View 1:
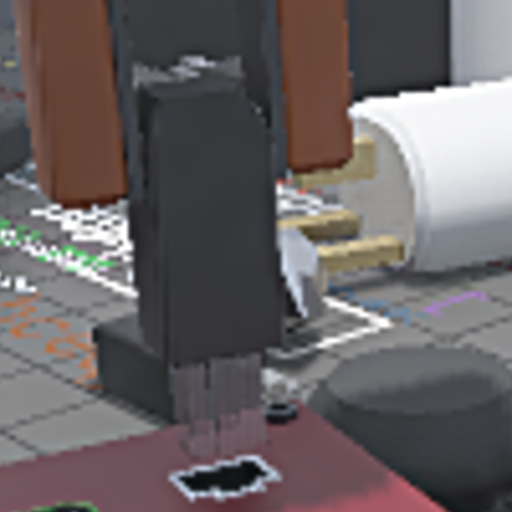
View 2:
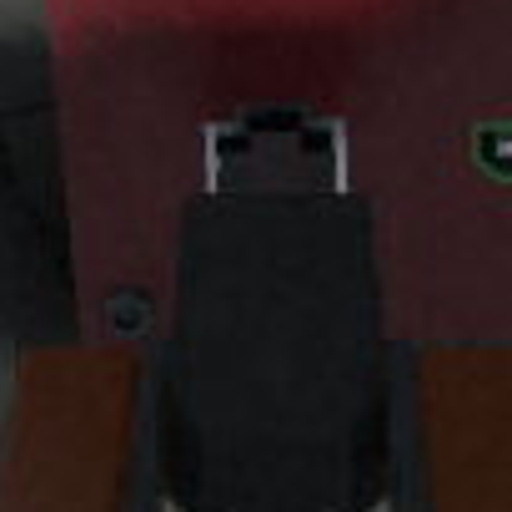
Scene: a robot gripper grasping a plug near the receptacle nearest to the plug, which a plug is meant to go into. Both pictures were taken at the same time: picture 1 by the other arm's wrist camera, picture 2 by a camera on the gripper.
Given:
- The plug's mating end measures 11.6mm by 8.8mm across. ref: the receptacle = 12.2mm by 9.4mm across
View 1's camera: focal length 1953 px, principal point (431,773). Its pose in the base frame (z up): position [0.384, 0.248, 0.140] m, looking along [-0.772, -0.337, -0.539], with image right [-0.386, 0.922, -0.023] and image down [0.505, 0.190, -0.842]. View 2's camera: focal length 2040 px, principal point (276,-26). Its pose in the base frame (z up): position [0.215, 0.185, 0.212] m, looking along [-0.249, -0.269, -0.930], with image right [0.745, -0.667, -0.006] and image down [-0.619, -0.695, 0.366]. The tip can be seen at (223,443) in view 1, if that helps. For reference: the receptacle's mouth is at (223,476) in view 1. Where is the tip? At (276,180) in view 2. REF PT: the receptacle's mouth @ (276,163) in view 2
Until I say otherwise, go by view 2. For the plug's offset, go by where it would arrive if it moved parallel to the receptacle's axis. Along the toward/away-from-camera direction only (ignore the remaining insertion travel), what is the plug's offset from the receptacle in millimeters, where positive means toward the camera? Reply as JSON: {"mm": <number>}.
{"mm": 1.0}
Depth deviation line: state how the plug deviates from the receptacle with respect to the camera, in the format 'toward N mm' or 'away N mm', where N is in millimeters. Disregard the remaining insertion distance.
toward 1.0 mm
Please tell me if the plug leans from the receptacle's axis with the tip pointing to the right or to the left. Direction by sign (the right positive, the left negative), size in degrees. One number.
0
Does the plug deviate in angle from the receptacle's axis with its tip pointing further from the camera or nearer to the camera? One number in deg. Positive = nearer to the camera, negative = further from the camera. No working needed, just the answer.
0
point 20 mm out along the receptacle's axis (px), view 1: (212,346)
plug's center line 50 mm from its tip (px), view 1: (189,89)
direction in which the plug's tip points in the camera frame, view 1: [0.03, 0.84, 0.54]
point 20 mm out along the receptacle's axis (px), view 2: (275,259)
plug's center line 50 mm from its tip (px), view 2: (276,480)
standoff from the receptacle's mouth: 5.7 mm
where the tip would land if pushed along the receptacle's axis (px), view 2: (276,154)
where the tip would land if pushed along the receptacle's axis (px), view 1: (226,479)
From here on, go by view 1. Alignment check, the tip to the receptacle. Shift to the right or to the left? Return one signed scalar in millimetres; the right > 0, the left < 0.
-0.3
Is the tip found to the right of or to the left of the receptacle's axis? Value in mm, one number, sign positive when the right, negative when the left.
0.3
